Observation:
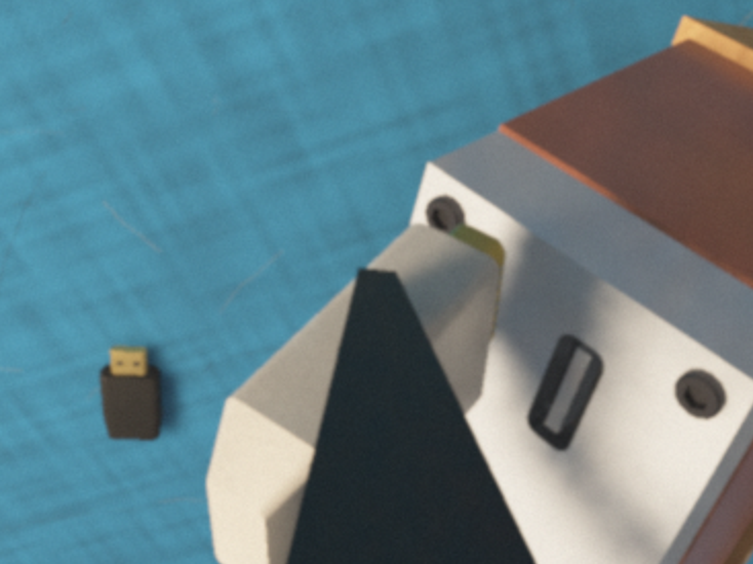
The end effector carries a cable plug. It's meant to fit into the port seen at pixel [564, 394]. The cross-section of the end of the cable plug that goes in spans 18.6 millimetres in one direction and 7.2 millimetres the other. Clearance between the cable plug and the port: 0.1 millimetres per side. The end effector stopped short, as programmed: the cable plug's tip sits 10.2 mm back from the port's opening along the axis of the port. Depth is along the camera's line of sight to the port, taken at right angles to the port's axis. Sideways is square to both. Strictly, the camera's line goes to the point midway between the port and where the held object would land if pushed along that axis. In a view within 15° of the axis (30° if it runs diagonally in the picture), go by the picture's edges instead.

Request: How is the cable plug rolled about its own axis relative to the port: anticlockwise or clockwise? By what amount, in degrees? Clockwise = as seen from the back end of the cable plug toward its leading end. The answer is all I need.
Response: anticlockwise, 5 deg

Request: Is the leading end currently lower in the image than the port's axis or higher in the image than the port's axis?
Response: higher

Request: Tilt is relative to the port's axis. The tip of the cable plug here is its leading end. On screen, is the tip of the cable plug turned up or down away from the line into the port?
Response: up

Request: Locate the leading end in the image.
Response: (476,283)

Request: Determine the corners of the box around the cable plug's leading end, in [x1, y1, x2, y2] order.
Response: [447, 217, 508, 346]

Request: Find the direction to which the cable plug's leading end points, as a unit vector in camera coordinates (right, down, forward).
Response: [0.60, -0.51, 0.62]

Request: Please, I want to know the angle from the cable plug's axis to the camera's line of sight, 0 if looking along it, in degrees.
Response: 51 deg

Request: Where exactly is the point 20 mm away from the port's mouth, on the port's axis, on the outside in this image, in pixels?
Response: (475,465)

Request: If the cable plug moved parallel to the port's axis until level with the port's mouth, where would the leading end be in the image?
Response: (522,255)
